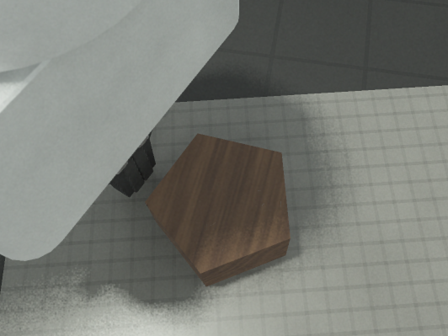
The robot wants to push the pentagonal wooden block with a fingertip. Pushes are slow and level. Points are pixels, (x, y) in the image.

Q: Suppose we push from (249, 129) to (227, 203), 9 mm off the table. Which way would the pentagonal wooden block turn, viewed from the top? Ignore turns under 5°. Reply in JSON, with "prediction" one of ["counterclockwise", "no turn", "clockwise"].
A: {"prediction": "no turn"}
